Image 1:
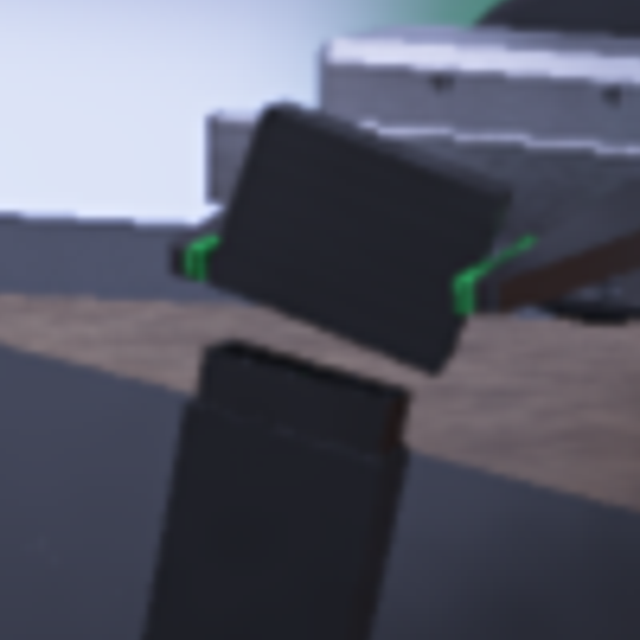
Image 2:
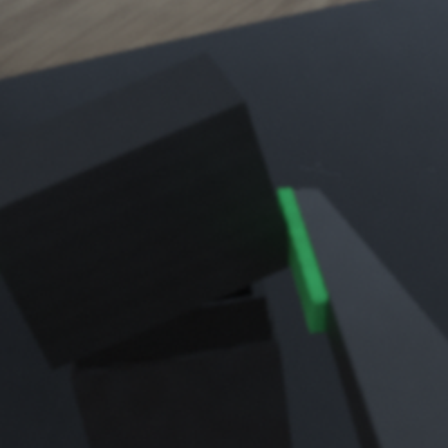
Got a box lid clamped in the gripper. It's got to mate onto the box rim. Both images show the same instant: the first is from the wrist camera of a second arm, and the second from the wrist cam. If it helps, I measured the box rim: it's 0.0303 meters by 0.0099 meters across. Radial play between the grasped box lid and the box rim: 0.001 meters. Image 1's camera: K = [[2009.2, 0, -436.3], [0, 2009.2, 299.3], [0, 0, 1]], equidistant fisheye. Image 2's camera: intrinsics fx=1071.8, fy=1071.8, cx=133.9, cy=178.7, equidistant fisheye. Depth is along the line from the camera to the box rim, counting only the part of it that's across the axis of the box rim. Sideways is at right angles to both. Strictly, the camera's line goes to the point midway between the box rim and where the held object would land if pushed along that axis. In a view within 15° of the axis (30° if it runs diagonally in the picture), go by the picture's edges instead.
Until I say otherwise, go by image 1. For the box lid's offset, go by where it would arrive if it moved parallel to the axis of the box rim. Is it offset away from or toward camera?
Away

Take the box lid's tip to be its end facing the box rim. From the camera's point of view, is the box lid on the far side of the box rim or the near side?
The far side

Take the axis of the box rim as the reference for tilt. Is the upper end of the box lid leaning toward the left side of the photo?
No

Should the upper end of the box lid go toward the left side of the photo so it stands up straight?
Yes

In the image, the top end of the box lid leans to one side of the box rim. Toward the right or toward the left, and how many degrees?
Toward the right, 10°

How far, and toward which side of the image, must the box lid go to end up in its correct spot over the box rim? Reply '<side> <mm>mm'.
left 2mm

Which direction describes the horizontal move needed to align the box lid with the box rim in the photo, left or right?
Left
